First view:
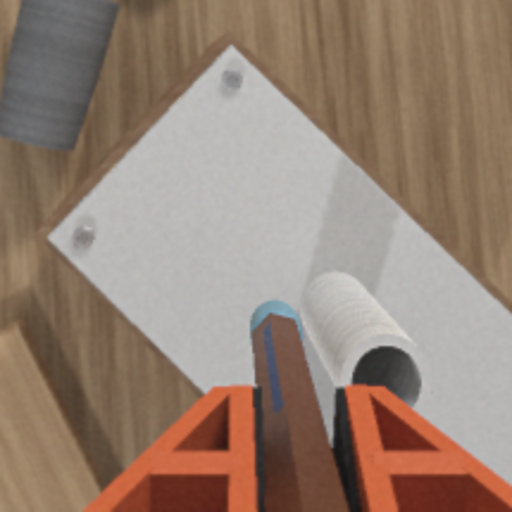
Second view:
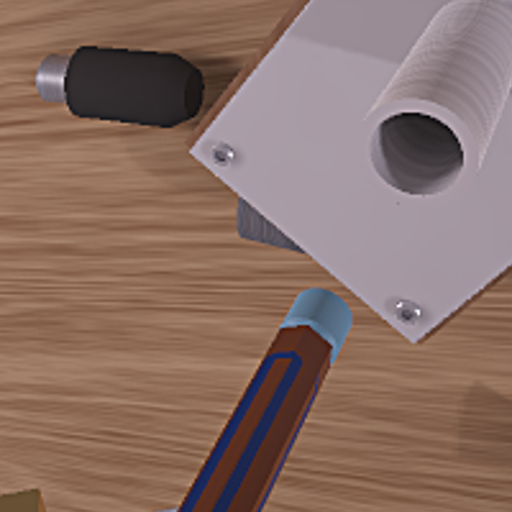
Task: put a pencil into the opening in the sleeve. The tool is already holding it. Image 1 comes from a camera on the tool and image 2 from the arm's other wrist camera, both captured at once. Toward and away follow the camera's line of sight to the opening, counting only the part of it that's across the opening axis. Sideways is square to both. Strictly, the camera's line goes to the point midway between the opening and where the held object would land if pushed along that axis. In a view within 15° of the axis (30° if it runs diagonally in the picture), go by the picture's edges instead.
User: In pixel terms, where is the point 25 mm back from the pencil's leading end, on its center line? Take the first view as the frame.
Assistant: (283, 373)
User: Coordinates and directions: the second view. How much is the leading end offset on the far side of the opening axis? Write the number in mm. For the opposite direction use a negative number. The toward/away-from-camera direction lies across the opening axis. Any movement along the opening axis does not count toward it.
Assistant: 22
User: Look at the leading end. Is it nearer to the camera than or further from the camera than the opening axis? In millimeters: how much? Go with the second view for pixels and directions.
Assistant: further, 22 mm
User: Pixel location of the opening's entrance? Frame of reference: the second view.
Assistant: (415, 154)
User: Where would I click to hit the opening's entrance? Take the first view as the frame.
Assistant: (386, 382)
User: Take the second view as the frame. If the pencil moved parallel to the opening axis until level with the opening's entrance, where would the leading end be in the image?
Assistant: (342, 277)
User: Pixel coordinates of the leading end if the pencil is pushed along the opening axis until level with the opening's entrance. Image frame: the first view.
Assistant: (269, 311)
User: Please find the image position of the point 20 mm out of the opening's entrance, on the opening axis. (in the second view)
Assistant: (376, 227)
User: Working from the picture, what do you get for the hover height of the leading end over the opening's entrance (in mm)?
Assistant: 8 mm
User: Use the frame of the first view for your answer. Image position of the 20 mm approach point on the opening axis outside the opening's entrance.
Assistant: (419, 430)
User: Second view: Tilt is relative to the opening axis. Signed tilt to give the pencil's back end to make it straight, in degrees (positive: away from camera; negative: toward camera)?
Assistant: -4°
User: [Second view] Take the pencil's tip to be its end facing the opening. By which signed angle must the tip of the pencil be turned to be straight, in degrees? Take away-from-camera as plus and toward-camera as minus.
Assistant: +4°
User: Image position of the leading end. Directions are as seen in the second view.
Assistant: (325, 308)
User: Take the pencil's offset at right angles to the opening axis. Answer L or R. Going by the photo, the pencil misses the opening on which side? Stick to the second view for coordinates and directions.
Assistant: L
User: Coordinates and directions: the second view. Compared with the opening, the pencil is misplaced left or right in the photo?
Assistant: Left
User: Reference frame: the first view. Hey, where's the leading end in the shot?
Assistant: (274, 324)
